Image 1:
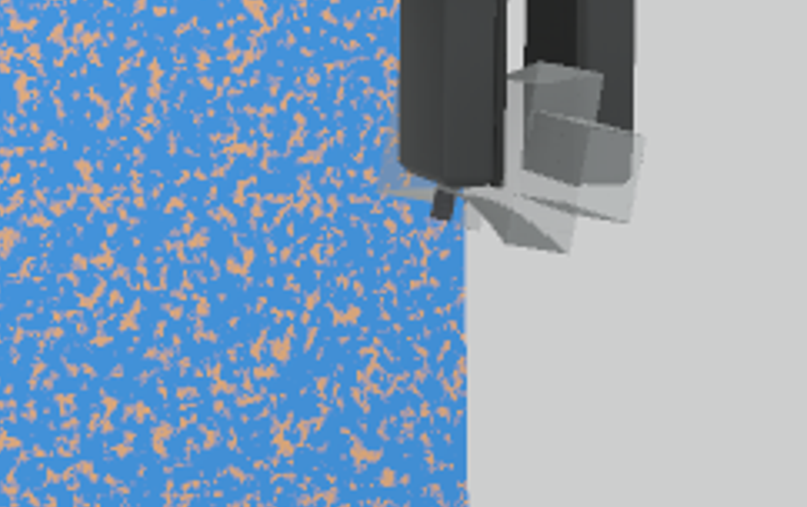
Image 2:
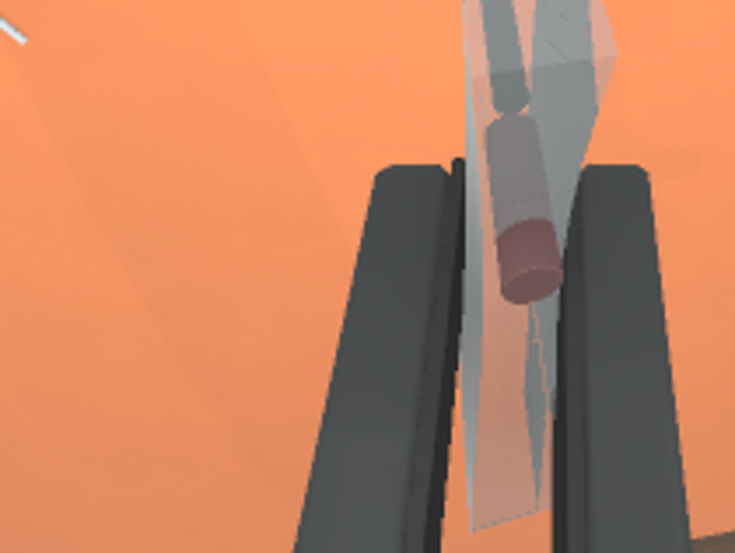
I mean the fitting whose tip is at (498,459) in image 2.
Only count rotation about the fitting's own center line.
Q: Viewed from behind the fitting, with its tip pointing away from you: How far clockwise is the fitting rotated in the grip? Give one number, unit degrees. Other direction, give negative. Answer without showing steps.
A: -10
